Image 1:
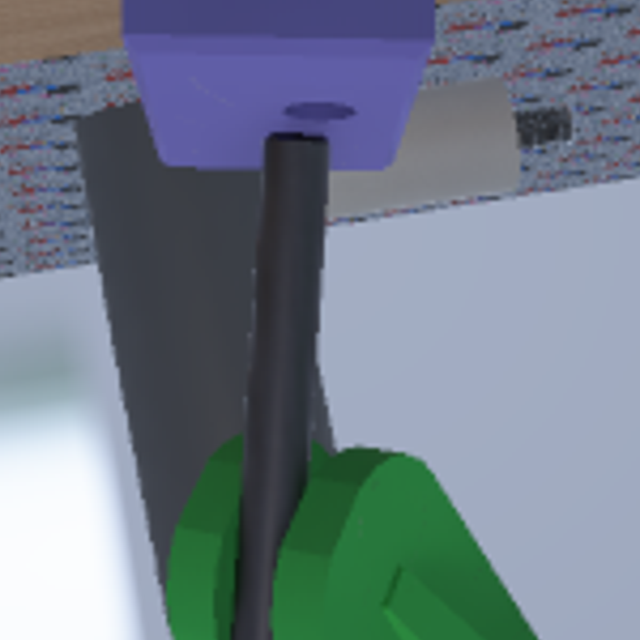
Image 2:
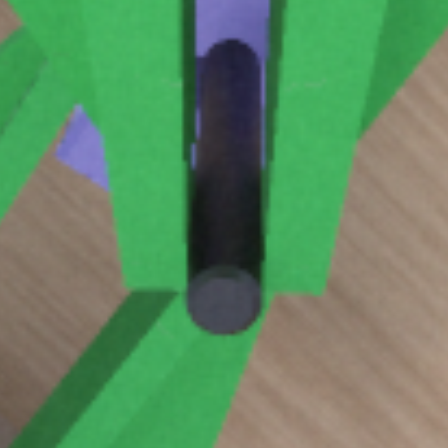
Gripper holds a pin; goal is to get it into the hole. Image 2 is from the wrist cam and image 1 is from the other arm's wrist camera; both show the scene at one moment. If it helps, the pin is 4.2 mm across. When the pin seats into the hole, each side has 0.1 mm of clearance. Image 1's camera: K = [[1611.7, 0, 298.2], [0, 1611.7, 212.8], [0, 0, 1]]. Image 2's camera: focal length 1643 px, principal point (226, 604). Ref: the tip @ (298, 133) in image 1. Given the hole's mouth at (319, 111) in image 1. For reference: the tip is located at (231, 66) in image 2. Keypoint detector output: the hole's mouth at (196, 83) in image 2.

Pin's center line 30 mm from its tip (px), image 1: (266, 614)
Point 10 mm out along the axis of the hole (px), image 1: (317, 276)
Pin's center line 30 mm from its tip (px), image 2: (225, 244)
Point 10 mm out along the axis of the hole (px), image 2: (171, 153)
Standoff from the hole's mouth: 0.7 mm
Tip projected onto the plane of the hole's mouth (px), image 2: (232, 61)
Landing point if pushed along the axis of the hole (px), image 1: (298, 123)
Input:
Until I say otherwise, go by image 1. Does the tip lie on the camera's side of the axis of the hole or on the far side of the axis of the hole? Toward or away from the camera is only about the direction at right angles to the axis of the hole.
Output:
Far side
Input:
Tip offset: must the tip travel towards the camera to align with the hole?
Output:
Yes
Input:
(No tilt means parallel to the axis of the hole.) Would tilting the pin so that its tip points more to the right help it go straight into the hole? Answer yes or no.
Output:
no
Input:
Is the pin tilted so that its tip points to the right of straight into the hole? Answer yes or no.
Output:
yes
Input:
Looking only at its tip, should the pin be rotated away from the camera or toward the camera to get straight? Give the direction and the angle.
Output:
Away from the camera, 12°
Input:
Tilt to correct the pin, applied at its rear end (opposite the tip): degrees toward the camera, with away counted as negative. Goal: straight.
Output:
12°
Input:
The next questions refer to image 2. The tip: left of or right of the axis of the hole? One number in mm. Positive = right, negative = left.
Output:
+1.9
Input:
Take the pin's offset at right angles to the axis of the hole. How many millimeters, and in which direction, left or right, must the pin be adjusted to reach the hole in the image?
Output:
1.9 mm, left
